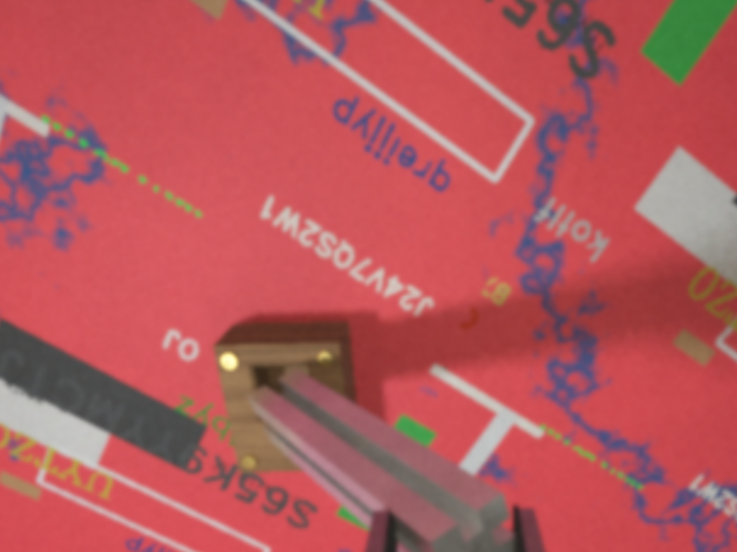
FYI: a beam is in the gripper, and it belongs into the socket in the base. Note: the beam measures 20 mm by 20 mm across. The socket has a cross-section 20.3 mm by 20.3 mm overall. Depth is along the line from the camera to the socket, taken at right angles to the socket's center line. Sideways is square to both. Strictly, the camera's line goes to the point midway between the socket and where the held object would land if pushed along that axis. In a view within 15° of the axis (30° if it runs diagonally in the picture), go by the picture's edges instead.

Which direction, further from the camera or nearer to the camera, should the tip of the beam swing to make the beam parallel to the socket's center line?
Nearer

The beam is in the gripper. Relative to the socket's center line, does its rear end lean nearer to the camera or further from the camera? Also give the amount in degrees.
22° nearer

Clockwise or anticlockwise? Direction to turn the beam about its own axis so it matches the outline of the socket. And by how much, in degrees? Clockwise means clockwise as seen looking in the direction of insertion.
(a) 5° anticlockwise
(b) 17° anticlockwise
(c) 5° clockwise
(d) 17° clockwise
d

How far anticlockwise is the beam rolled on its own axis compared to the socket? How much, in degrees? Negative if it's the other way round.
+17

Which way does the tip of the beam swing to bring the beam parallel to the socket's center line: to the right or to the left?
Right

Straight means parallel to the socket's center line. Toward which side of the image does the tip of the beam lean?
Left

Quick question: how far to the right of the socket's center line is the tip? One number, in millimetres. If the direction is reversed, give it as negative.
+2.1

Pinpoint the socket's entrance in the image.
(283, 393)

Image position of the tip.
(283, 405)

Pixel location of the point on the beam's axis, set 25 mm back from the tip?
(310, 425)

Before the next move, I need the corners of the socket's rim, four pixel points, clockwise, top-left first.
(252, 367), (307, 366), (313, 417), (261, 418)

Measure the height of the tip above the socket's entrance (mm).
10.9

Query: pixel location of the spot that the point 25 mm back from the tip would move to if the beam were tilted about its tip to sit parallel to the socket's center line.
(267, 435)
